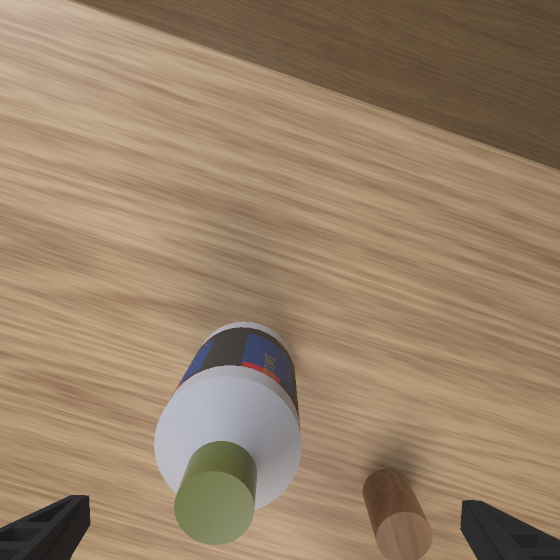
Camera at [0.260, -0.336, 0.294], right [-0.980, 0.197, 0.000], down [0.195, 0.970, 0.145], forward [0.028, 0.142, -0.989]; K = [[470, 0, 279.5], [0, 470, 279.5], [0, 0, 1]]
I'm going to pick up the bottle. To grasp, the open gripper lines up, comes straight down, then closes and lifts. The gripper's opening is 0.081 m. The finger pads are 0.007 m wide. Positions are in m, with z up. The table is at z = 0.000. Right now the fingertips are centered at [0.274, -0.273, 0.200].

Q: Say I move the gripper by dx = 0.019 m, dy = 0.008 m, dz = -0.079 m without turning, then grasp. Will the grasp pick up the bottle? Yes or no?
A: No

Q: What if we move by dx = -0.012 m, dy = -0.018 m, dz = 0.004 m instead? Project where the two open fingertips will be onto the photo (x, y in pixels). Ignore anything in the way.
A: [114, 435] and [513, 440]

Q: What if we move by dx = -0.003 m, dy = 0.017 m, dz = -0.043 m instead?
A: [168, 471] and [425, 474]

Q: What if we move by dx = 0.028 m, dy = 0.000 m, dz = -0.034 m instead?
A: [44, 454] and [322, 457]
